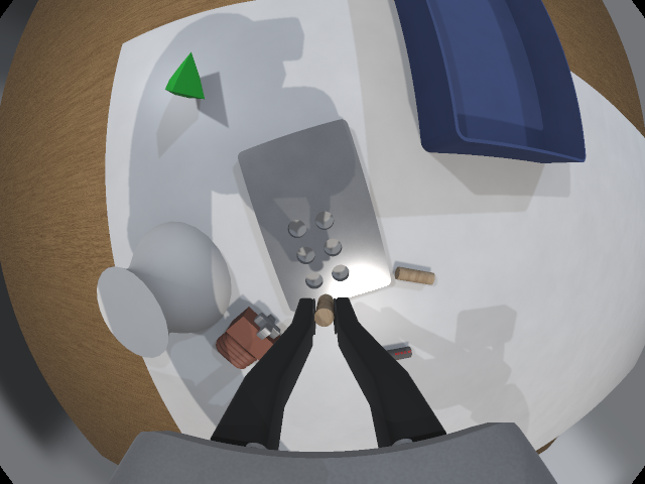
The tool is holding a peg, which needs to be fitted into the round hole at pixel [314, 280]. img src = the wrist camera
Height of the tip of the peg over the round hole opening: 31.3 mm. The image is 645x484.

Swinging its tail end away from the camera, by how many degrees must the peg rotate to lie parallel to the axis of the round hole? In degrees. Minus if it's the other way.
11
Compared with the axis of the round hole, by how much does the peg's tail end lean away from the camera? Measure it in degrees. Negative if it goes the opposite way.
-11
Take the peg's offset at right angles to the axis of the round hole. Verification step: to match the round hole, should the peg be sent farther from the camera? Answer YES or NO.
NO
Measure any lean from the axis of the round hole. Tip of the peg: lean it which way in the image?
Left
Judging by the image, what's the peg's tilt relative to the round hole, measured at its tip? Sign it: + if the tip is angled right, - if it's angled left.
3°
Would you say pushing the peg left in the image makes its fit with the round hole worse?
No
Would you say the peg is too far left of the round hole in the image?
No
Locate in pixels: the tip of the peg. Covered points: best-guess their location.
(325, 301)
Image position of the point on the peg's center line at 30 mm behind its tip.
(324, 315)
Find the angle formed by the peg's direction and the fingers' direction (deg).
11°
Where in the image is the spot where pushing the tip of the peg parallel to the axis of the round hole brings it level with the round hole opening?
(325, 284)
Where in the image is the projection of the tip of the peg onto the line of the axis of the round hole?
(313, 297)
